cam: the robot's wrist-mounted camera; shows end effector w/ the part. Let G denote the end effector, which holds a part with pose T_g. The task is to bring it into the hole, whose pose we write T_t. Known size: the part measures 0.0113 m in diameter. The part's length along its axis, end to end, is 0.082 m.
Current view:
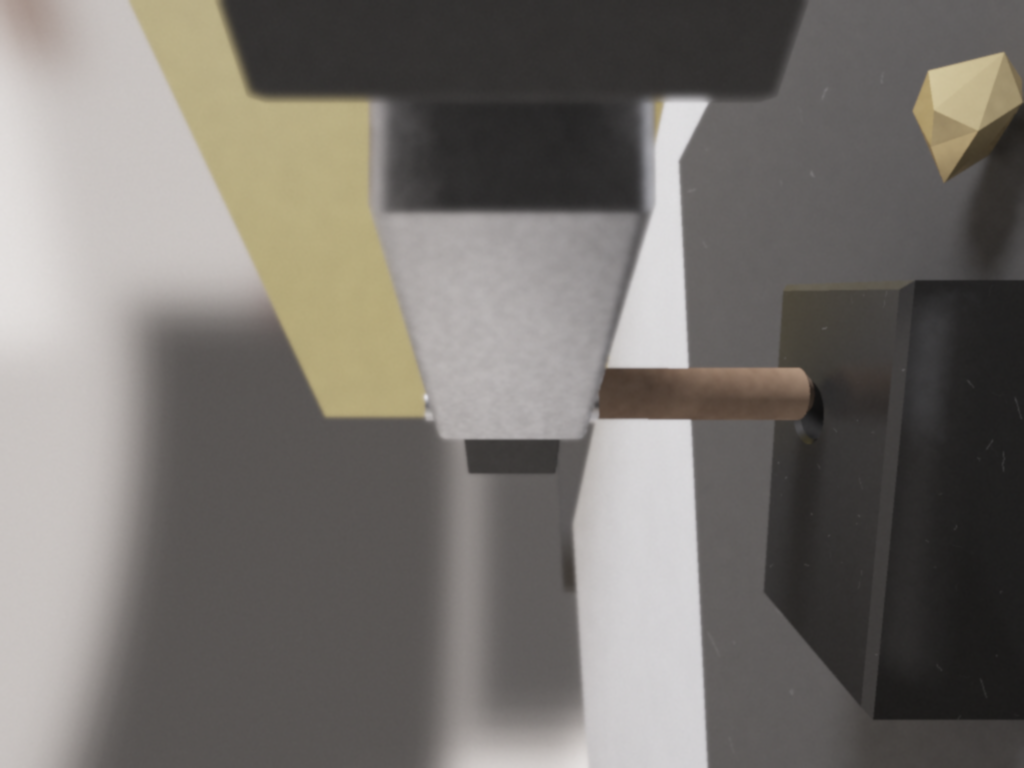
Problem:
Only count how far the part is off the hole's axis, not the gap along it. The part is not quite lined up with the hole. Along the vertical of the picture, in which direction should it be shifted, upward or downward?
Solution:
Downward
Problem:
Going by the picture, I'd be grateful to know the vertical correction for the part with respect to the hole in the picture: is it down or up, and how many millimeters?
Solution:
Down, 4 mm
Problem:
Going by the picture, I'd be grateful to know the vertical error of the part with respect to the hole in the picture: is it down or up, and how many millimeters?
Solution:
Up, 4 mm
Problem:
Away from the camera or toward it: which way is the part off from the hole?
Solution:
toward
